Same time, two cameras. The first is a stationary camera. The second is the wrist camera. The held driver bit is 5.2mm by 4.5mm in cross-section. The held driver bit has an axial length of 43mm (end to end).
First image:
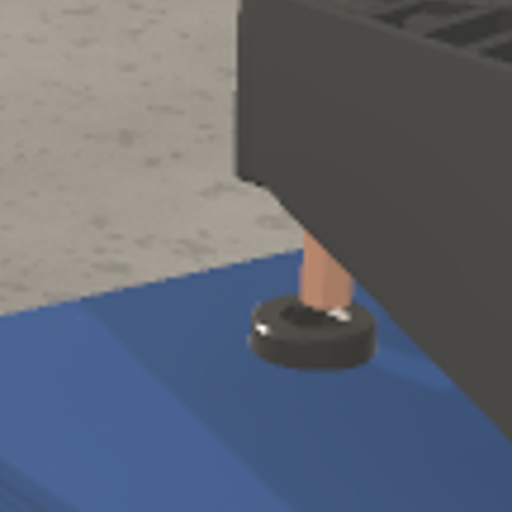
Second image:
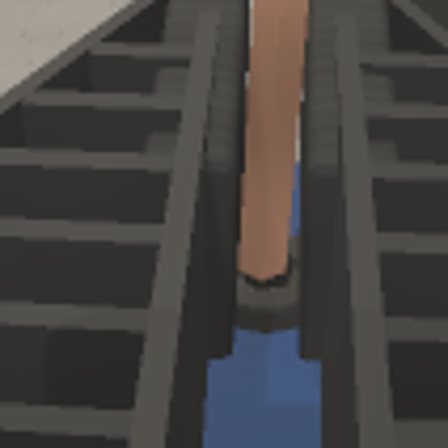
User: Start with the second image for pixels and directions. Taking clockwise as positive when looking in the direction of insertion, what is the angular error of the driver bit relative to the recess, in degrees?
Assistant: -13°

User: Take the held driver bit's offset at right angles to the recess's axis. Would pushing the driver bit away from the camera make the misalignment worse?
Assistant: No

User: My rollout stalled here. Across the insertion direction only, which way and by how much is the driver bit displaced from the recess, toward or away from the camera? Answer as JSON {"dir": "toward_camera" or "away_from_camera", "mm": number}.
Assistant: {"dir": "toward_camera", "mm": 1.5}

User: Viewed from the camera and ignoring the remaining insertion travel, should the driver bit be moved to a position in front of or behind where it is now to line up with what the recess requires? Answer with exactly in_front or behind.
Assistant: behind

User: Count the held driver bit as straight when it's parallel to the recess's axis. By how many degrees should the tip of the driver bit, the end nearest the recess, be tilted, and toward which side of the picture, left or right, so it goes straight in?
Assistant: 2° to the right

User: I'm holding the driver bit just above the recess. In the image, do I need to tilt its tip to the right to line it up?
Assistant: Yes
